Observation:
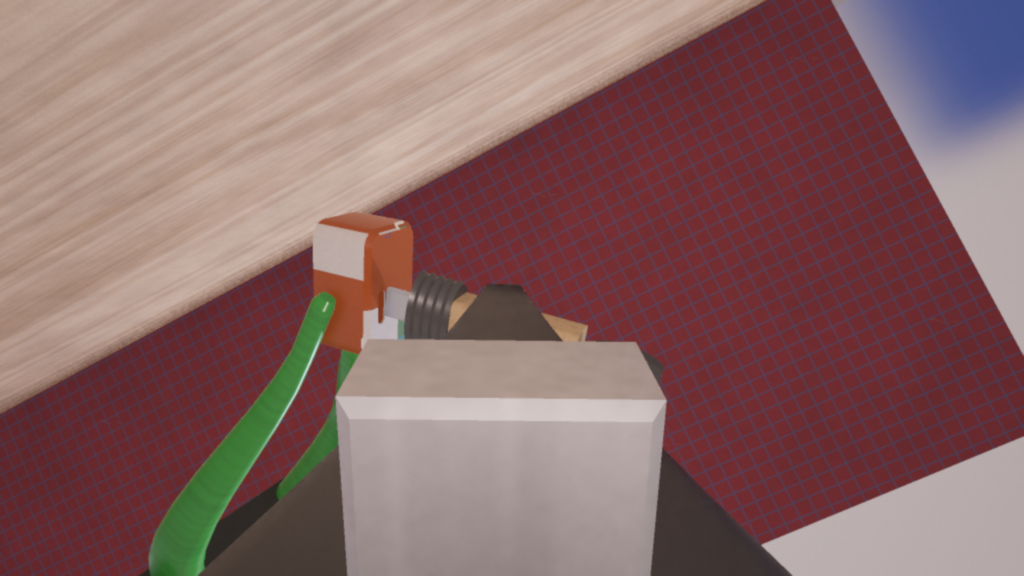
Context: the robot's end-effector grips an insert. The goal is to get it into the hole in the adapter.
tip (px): (387, 301)
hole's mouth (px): (381, 307)
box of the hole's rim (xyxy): [378, 290, 385, 324]
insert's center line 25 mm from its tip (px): (483, 329)
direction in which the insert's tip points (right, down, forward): [-0.93, -0.25, 0.26]
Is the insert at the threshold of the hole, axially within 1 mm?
yes
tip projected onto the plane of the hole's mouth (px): (385, 300)
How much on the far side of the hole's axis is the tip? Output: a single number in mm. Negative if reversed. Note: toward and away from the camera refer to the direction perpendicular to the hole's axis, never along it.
0.8
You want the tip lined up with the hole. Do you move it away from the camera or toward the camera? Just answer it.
toward
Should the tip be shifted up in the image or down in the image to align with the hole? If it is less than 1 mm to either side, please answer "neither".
down
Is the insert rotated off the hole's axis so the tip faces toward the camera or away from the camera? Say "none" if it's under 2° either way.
toward
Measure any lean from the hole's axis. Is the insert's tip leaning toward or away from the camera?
It's leaning toward the camera.
